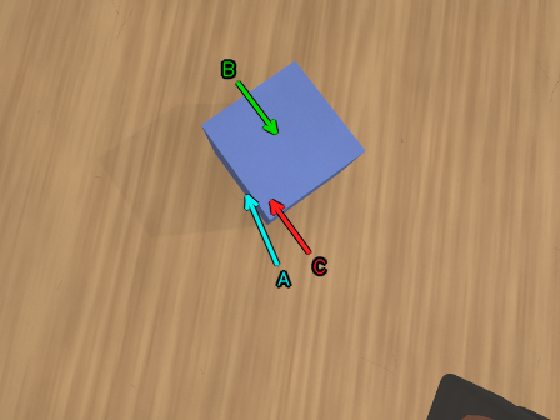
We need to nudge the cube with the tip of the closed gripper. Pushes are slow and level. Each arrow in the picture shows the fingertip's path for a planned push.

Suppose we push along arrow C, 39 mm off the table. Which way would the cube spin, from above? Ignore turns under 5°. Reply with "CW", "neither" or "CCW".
CW
